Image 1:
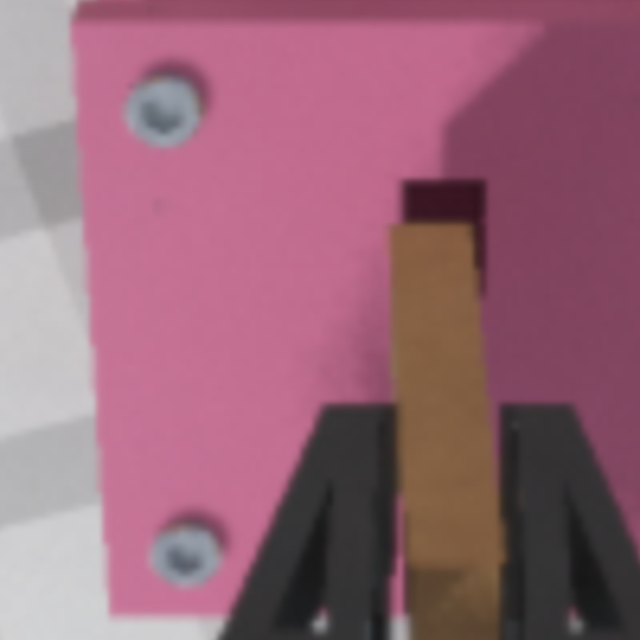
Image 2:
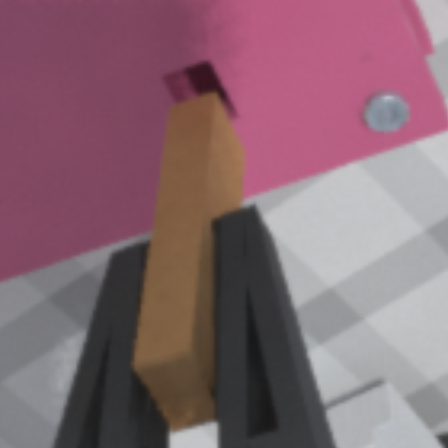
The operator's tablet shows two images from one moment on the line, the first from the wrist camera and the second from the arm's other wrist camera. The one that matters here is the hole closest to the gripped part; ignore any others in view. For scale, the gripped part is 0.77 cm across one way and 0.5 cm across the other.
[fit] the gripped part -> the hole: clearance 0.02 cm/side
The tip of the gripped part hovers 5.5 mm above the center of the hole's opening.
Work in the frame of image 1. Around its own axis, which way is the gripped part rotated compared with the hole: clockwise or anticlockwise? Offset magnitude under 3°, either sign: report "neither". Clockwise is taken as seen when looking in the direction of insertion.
neither
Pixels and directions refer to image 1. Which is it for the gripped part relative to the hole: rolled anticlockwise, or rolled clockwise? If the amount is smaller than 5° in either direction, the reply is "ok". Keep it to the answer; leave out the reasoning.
ok
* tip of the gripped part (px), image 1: (429, 277)
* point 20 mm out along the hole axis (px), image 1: (442, 385)
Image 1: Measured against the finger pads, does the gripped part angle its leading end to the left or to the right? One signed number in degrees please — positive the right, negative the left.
-2
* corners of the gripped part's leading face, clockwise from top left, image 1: (388, 222), (470, 221), (469, 330), (389, 332)
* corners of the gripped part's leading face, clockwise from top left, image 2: (169, 104), (215, 89), (245, 149), (200, 163)
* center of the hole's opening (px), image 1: (442, 237)
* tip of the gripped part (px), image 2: (207, 127)
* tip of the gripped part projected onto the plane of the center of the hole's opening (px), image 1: (429, 239)
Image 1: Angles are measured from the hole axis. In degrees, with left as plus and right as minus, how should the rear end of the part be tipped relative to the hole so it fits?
+3°
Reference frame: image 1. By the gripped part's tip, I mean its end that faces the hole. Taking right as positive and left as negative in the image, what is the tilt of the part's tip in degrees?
-3°
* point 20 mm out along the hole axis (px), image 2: (201, 229)
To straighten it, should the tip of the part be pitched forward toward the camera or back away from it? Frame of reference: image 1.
The tip should be pitched back away from the camera.
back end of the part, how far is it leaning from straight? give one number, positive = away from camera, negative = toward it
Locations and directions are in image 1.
+4°
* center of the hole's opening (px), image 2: (200, 97)
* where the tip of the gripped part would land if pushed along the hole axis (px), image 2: (207, 93)
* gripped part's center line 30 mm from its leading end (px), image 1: (450, 555)
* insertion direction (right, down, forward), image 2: [0.00, -0.47, 0.88]
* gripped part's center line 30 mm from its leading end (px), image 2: (186, 339)
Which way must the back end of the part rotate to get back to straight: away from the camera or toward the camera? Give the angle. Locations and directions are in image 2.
Away from the camera, 3°
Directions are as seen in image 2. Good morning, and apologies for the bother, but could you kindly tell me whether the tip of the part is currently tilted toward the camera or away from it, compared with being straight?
Away
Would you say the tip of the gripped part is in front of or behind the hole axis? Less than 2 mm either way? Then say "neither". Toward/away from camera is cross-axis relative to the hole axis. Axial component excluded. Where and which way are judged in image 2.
neither
